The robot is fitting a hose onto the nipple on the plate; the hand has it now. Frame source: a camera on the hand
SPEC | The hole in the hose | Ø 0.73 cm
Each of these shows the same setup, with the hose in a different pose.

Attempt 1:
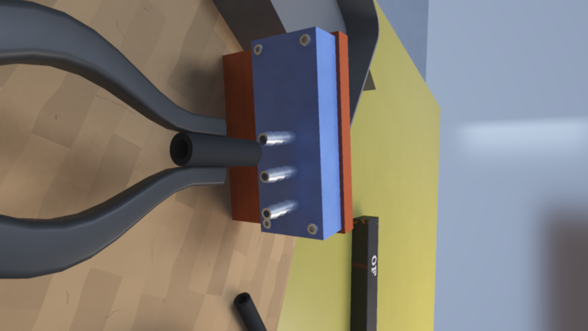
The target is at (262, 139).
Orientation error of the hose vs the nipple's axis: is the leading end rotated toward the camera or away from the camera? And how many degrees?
away, 1 degree
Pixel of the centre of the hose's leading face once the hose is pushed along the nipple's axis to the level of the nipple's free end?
(258, 152)

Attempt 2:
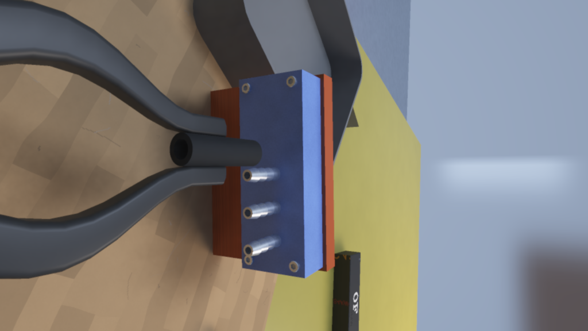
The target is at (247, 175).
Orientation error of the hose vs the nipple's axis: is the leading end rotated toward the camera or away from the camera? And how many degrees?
toward, 2 degrees
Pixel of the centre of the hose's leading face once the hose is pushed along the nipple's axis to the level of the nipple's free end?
(255, 153)

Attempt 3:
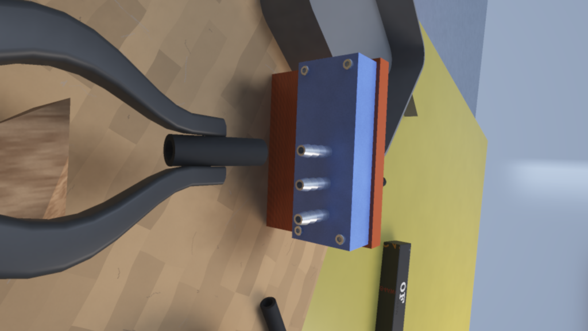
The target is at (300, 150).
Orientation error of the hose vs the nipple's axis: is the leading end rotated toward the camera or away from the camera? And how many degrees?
toward, 12 degrees
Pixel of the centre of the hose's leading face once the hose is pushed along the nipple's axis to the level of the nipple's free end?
(299, 154)

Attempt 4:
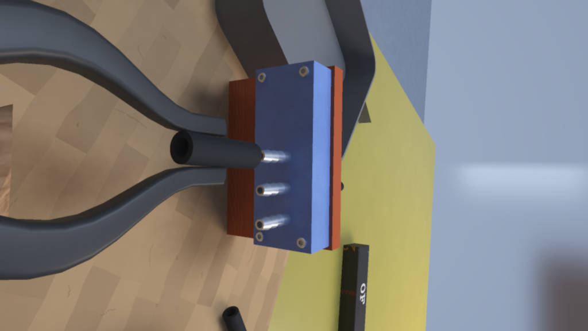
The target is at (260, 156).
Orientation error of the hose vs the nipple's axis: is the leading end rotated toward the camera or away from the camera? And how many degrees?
0 degrees
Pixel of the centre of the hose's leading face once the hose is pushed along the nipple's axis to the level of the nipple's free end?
(273, 156)

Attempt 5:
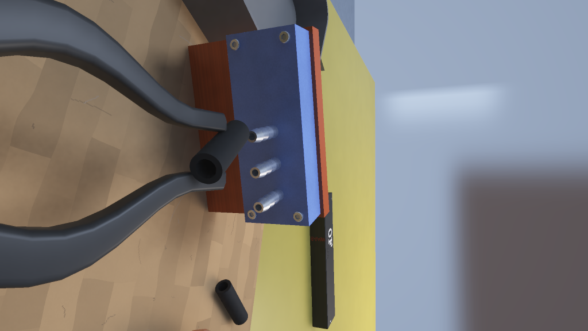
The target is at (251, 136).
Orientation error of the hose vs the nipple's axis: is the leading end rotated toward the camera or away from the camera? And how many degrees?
away, 10 degrees
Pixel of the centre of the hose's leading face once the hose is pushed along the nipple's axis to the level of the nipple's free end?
(244, 130)

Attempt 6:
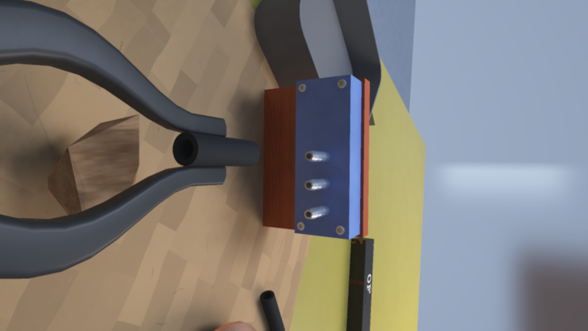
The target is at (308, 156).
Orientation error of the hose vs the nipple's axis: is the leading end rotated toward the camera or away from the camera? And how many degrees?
away, 3 degrees
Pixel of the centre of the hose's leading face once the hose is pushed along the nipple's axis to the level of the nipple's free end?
(306, 156)
